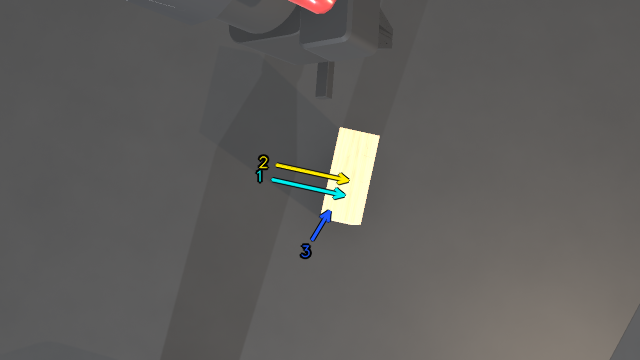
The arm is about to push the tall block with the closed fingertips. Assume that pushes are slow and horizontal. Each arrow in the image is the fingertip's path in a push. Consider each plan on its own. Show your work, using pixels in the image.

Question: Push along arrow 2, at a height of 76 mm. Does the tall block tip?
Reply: Center of mass: (346, 181)
Path: (277, 165) to (347, 180)
The push is 76 mm up, and the edge of the base is 14 mm past the center of mass.
Tipping takes table friction over about 0.2, and most tables have more.
Answer: Yes.

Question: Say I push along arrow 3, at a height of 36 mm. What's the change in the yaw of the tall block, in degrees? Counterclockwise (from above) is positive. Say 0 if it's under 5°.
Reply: Center of mass: (346, 181)
Path: (312, 239) to (328, 211)
The line of the push goes through the center of mass.
That leaves almost no lever to turn it.
Answer: 0
